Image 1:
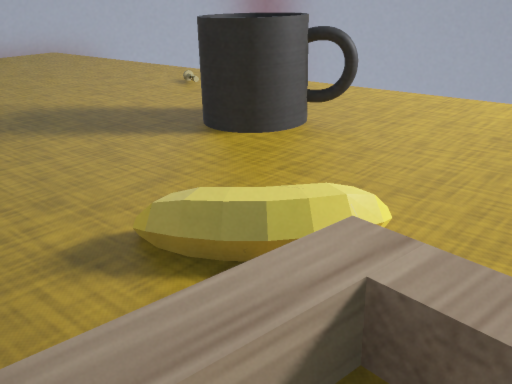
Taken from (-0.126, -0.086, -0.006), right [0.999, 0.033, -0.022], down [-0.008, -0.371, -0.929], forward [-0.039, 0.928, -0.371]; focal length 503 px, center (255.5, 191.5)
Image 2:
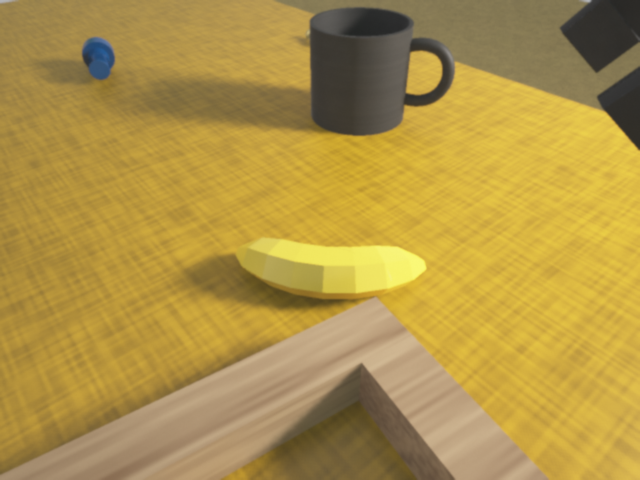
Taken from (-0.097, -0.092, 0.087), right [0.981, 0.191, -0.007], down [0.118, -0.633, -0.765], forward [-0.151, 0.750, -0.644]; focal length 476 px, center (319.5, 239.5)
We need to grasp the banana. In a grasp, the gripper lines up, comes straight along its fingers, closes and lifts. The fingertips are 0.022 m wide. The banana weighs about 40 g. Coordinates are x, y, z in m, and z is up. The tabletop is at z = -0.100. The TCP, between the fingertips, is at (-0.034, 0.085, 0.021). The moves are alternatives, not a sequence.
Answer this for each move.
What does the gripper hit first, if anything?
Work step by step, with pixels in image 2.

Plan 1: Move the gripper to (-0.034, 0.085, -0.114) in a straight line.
Path of the gripper's tip: (596, 83) to (502, 332)
Height above the table: 0.121 m to -0.014 m
After 0.115 m, a finger hits the table at (535, 381).
Answer: The table

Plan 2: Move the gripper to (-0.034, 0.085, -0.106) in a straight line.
Path of the gripper's tip: (596, 83) to (506, 322)
Height above the table: 0.121 m to -0.006 m
After 0.115 m, a finger hits the table at (535, 381).
Answer: The table

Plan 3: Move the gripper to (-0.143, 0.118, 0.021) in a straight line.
Path of the gripper's tip: (596, 83) to (309, 37)
Height above the table: 0.121 m to 0.121 m
Nothing is in the way.
Answer: Nothing

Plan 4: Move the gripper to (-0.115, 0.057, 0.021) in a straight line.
Path of the gripper's tip: (596, 83) to (354, 99)
Height above the table: 0.121 m to 0.121 m
Nothing is in the way.
Answer: Nothing

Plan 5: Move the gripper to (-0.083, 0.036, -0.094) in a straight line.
Path of the gripper's tip: (596, 83) to (409, 374)
Height above the table: 0.121 m to 0.006 m
After 0.102 m, a finger hits the U-shaped block at (466, 409).
Answer: The U-shaped block
